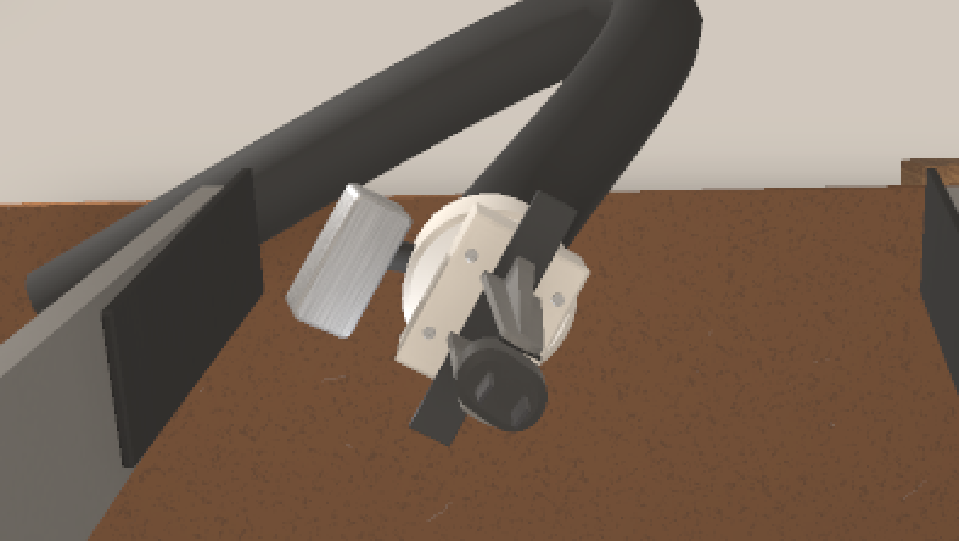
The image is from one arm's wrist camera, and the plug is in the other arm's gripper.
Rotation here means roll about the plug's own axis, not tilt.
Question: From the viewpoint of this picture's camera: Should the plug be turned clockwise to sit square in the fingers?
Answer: No
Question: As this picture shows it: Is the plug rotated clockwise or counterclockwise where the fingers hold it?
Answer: Clockwise
